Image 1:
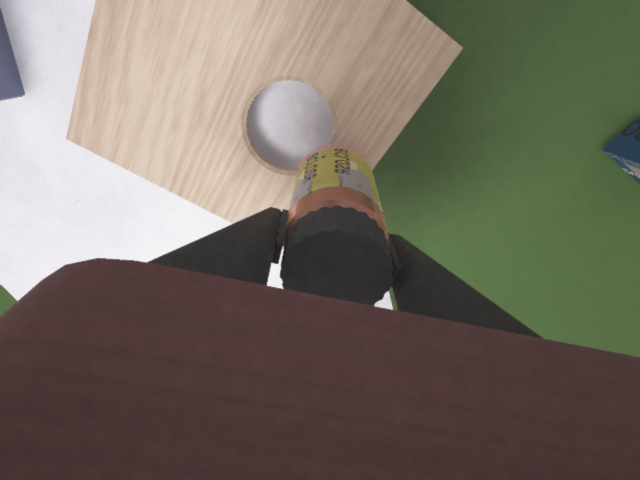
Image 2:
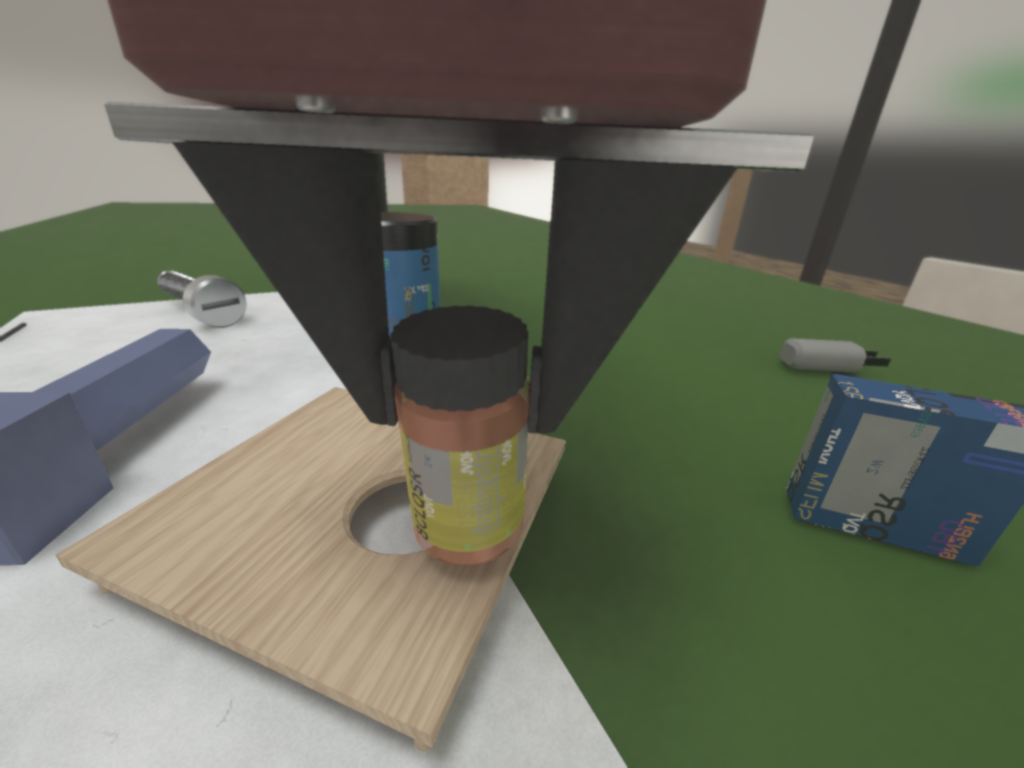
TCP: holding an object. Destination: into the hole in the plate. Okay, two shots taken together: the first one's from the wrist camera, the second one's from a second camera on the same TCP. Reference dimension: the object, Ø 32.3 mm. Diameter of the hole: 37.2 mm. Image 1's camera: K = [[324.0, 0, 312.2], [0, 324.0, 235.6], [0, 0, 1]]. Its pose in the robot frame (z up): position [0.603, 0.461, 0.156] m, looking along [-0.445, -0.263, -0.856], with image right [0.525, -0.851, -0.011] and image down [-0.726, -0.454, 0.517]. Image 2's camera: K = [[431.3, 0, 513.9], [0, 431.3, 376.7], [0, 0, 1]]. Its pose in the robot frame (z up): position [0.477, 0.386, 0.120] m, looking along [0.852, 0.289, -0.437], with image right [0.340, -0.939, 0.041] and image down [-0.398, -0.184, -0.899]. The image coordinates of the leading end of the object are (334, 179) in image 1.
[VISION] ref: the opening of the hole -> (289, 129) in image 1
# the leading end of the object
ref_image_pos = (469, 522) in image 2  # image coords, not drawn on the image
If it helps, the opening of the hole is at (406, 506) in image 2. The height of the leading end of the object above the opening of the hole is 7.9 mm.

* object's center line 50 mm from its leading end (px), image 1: (335, 249)
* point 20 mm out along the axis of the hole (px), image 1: (285, 142)
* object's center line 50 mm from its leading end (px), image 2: (462, 376)
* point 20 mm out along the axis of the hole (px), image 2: (402, 457)
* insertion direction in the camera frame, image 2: [-0.04, 0.90, 0.44]
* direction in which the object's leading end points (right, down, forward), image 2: [-0.02, 0.87, 0.50]
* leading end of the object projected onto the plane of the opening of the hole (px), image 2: (469, 542)
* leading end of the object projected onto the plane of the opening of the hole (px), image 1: (333, 172)
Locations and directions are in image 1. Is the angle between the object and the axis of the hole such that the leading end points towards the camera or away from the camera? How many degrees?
towards, 4°
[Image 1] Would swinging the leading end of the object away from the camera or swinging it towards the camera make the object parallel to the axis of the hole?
away
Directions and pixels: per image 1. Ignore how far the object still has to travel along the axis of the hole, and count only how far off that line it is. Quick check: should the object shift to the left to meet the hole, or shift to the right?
It should shift to the left.
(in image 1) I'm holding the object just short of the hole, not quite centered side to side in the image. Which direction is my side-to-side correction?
Leftward.
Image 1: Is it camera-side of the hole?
No.
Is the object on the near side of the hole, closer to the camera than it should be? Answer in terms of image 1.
No
